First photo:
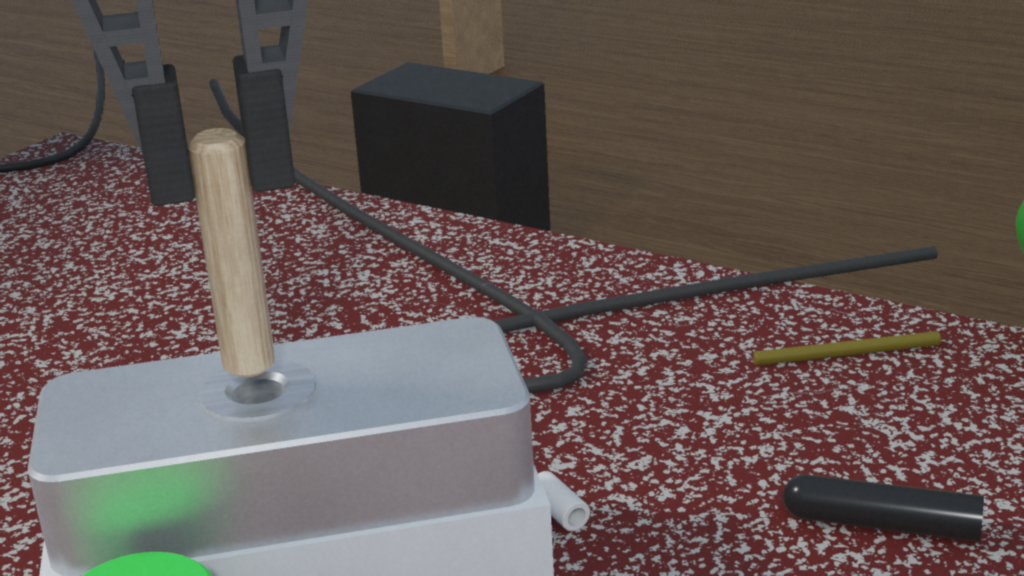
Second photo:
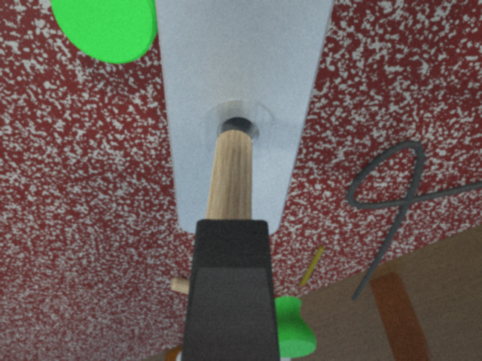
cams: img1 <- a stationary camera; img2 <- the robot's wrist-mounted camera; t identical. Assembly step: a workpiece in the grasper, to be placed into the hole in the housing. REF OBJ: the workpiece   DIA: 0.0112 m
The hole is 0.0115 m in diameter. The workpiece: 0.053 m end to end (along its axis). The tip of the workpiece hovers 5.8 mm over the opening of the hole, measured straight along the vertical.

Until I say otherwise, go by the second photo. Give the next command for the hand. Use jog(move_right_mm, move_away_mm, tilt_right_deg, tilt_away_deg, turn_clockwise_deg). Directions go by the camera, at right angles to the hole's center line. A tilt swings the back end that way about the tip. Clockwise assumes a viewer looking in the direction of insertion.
jog(1.1, 1.0, 2, 0, 0)
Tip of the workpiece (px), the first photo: (249, 367)
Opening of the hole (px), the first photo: (257, 387)
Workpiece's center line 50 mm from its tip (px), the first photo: (217, 150)
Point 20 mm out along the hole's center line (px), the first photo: (245, 304)
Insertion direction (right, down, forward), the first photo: [0.05, 0.89, 0.45]
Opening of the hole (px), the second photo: (237, 133)
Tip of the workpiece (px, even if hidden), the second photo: (234, 142)
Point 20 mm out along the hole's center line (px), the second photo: (238, 175)
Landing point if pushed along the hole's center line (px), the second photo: (234, 131)
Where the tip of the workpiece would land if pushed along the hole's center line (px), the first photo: (253, 390)
